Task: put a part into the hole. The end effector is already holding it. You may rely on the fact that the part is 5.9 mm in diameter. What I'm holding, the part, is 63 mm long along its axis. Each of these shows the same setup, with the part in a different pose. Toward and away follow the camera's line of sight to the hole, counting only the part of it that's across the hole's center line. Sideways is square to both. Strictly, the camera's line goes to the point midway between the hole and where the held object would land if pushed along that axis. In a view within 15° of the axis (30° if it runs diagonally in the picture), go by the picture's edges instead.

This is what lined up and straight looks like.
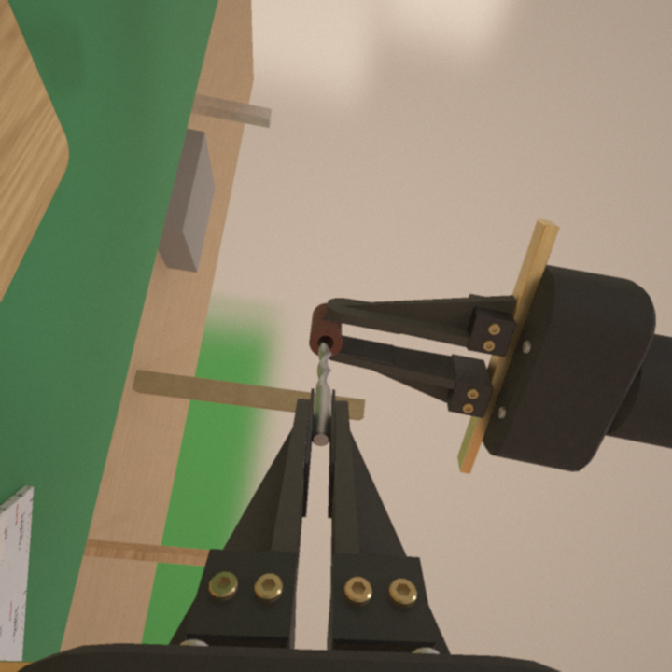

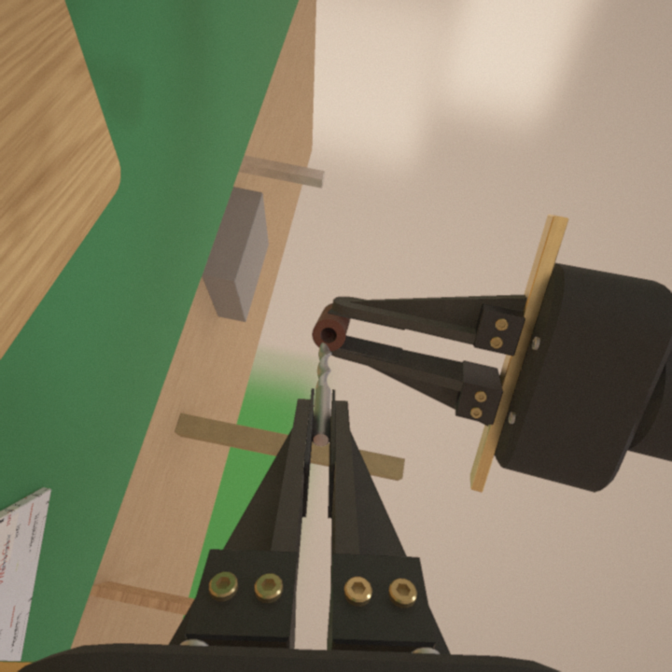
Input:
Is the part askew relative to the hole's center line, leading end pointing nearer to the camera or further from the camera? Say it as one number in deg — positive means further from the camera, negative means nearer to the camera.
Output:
-5

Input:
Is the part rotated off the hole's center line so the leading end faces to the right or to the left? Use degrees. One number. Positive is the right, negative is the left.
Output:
-8
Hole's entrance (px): [328, 335]
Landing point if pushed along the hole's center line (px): [326, 344]
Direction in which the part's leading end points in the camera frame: [0.00, -0.43, 0.90]

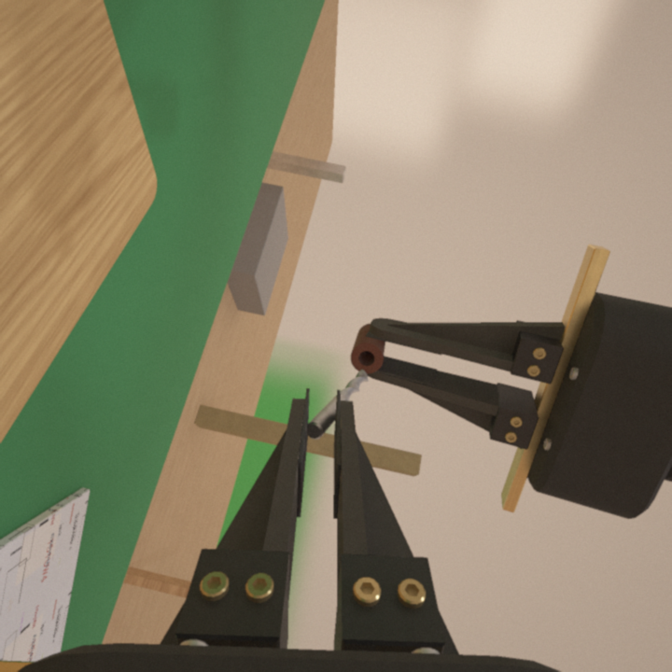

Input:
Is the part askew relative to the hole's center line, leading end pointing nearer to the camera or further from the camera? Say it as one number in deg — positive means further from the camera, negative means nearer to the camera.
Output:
5

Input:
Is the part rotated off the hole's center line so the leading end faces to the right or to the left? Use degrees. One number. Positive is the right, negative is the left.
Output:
11
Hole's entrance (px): [366, 358]
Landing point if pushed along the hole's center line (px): [366, 367]
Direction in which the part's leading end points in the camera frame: [0.31, -0.19, 0.93]

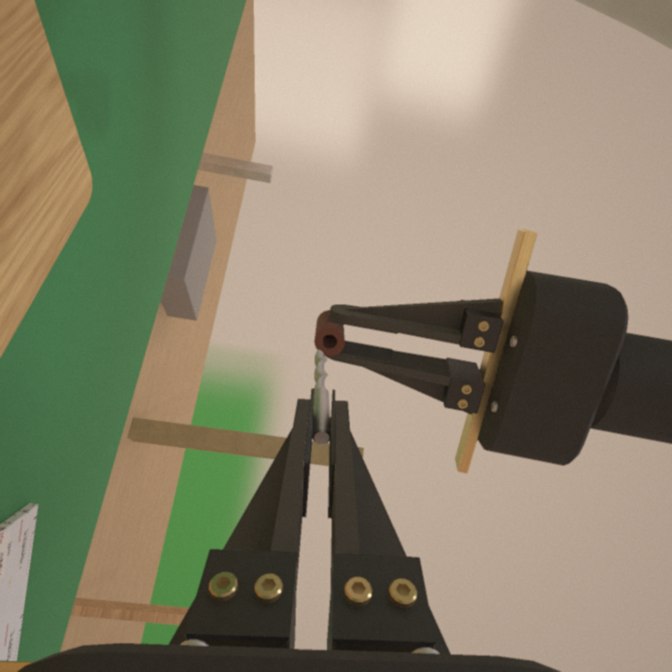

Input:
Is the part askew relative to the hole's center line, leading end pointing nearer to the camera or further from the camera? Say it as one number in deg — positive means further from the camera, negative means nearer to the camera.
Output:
-3

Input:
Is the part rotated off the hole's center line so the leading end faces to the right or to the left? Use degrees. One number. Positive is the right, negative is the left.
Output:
-2
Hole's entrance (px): [329, 341]
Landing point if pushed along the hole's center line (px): [322, 338]
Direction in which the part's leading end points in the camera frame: [-0.03, -0.37, 0.93]

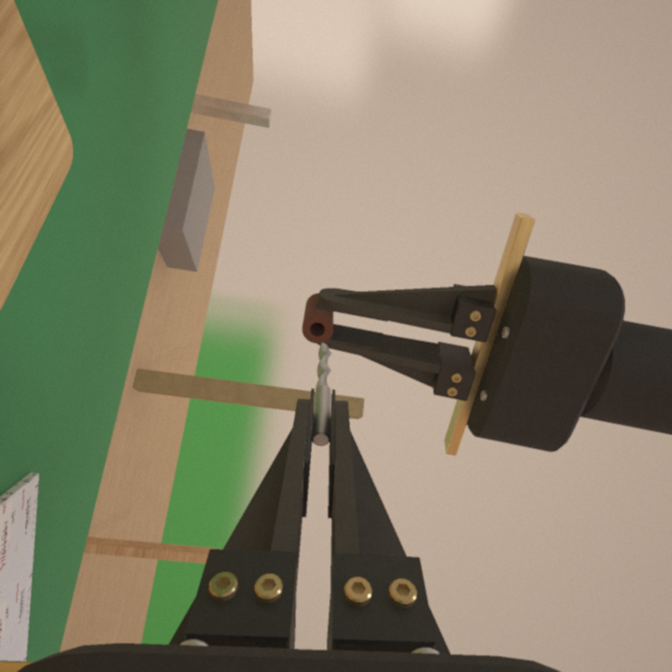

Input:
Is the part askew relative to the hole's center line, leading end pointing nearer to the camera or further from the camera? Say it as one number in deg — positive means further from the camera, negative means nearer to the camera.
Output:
0

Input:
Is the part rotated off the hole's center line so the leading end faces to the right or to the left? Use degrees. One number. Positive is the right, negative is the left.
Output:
0
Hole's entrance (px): [317, 329]
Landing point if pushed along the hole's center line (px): [326, 329]
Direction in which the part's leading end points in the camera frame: [0.00, -0.43, 0.90]

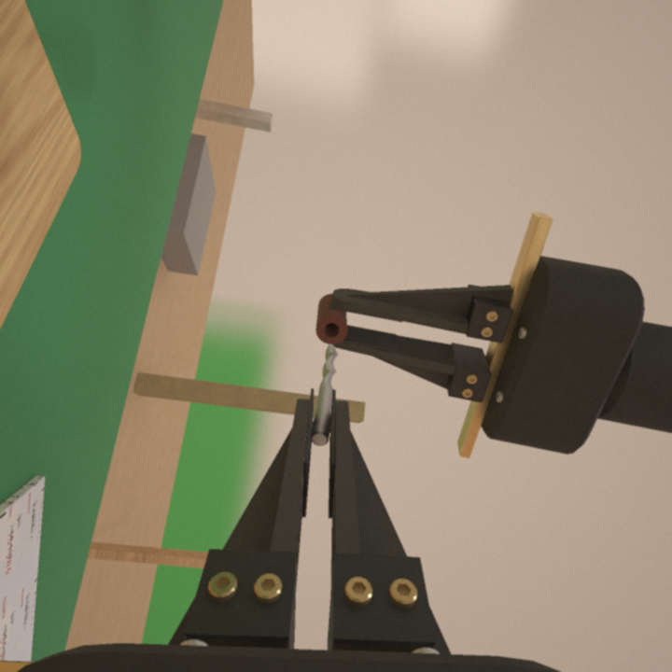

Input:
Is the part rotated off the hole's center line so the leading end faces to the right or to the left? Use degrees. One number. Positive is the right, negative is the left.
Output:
3
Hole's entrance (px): [331, 330]
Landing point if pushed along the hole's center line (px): [333, 332]
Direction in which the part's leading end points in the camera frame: [0.06, -0.42, 0.90]

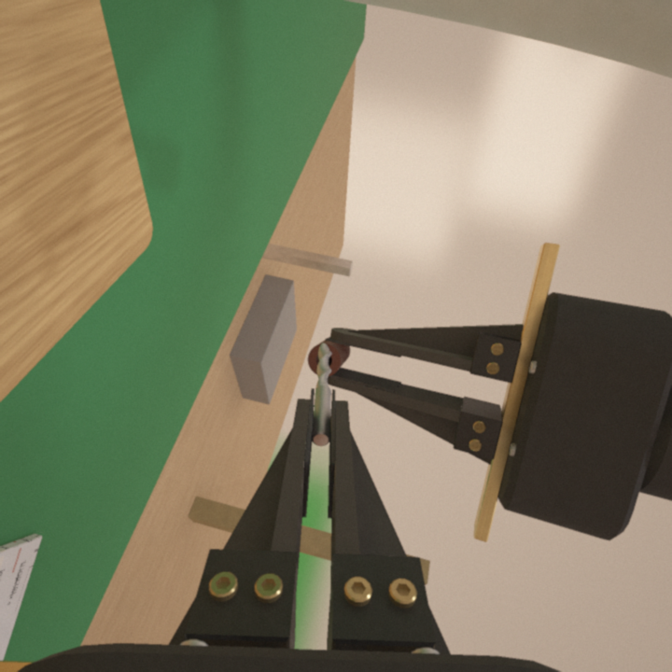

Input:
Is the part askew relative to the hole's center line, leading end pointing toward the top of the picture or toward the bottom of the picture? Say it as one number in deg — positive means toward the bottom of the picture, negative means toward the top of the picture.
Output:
-19

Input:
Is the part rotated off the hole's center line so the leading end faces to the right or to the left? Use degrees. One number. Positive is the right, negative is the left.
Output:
-9
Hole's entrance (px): [324, 360]
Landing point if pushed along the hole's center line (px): [326, 347]
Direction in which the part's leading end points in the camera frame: [0.00, -0.43, 0.90]

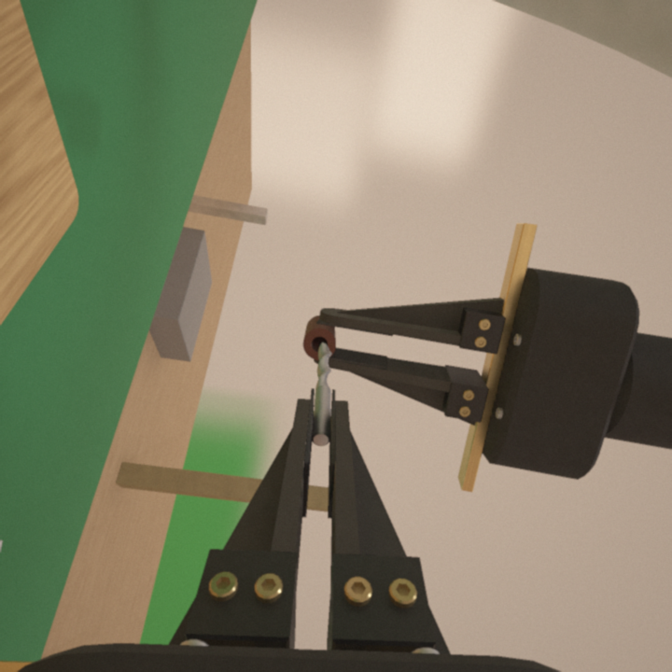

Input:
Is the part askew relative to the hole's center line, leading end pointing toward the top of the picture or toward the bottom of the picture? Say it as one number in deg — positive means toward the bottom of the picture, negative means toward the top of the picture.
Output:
-12

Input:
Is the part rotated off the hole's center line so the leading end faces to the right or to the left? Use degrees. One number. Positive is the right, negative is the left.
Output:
1
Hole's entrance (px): [319, 344]
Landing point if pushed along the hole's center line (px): [325, 344]
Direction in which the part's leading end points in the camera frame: [0.00, -0.43, 0.90]
